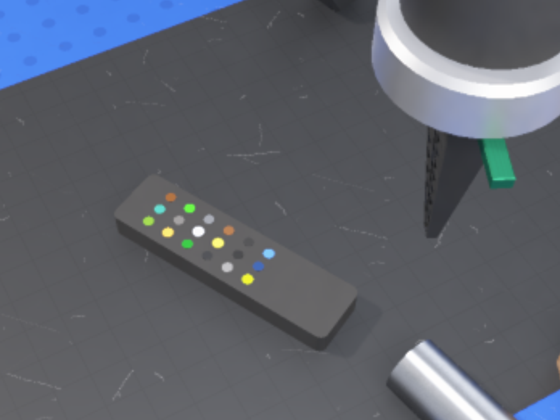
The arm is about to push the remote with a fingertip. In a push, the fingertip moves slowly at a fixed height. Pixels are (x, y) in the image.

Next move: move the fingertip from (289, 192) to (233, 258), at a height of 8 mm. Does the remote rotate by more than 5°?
No
